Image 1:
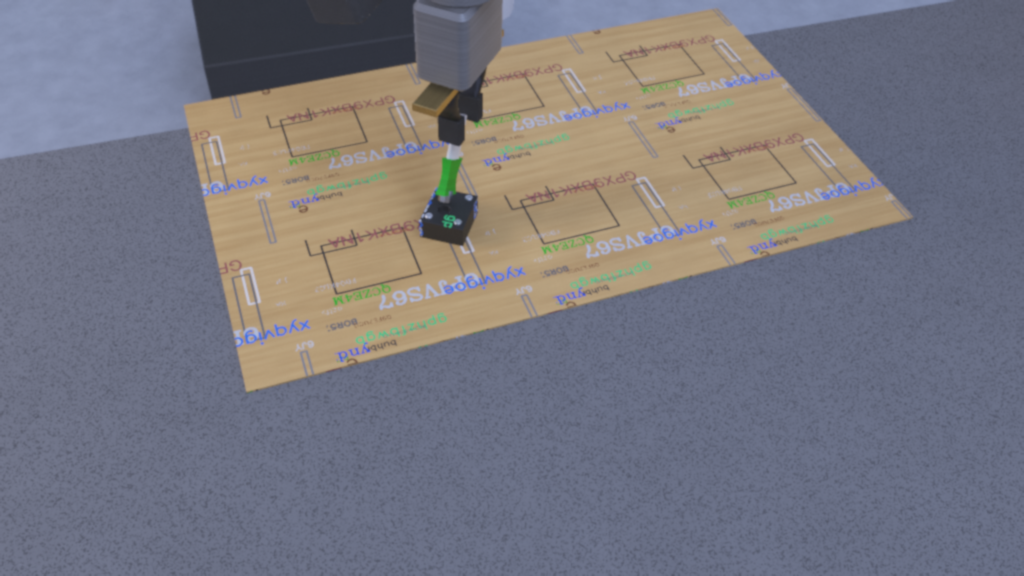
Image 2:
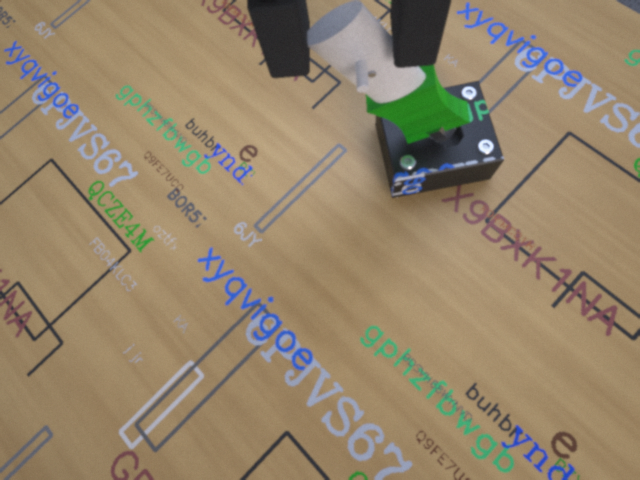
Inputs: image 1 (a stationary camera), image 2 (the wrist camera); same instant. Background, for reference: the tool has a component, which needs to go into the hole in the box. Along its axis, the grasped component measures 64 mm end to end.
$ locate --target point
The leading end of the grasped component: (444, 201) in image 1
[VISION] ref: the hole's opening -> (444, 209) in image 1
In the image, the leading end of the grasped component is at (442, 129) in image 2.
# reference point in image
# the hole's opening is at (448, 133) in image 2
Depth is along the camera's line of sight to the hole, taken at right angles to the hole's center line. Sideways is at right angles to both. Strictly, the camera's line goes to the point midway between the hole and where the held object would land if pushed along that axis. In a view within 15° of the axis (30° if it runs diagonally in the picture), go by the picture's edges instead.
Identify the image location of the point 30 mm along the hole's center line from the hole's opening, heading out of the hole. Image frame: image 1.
(443, 178)

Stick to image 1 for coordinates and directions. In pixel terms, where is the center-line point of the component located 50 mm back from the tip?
(457, 133)

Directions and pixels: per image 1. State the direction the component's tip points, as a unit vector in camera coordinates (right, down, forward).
[-0.21, 0.94, 0.27]

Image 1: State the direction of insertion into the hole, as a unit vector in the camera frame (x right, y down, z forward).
[-0.03, 0.67, 0.74]

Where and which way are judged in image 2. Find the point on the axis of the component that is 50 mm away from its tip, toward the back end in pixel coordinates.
(364, 55)

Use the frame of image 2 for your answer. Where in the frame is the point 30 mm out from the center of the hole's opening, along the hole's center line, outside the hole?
(470, 78)

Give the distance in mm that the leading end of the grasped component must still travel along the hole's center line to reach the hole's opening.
5.1 mm

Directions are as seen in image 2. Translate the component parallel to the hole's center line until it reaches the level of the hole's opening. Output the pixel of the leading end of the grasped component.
(440, 137)

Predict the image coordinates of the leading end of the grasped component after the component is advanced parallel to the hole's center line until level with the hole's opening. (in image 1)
(444, 206)

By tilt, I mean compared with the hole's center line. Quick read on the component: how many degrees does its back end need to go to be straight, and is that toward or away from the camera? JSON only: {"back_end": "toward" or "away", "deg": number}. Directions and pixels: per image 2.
{"back_end": "away", "deg": 17}

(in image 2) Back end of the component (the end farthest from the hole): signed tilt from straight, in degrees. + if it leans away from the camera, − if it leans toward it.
-17°

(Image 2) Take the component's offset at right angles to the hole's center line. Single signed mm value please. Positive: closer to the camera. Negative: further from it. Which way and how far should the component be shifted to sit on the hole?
-2.4

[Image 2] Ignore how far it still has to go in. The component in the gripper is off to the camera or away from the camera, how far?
To the camera, 2.4 mm.

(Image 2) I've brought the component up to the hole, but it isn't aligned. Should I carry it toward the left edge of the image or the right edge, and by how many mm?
The right edge, 2.5 mm

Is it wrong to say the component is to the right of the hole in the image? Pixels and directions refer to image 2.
Yes

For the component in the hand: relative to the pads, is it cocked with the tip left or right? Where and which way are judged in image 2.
right

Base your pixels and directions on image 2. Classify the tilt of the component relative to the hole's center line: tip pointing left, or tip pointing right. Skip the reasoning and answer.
right

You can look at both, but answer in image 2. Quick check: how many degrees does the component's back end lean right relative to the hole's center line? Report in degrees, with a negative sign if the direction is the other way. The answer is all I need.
-29
